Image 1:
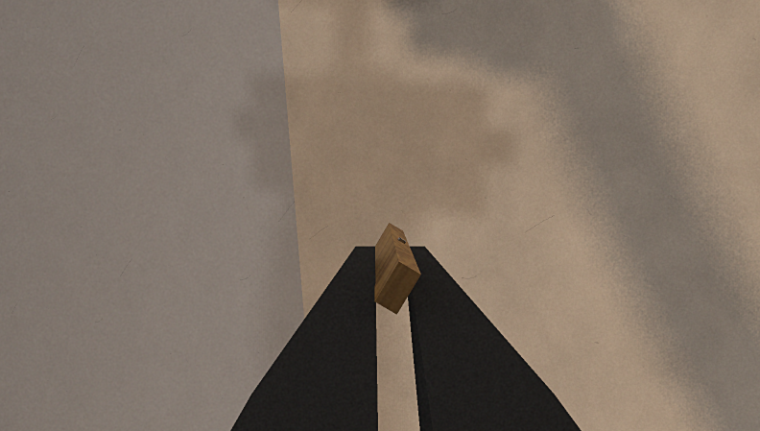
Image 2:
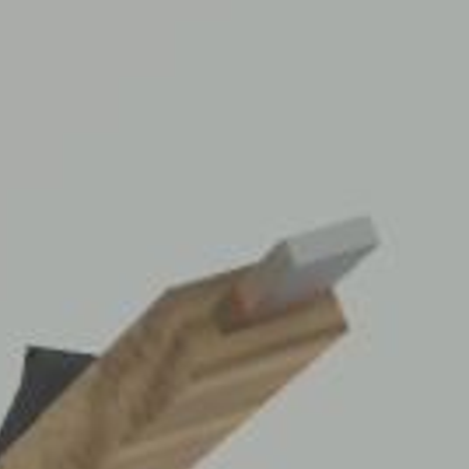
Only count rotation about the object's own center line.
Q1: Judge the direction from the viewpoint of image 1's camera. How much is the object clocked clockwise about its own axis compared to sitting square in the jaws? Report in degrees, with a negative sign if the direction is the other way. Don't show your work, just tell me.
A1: +31

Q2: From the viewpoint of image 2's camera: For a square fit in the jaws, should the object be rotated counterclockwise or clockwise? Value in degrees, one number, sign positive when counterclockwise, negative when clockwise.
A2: -31
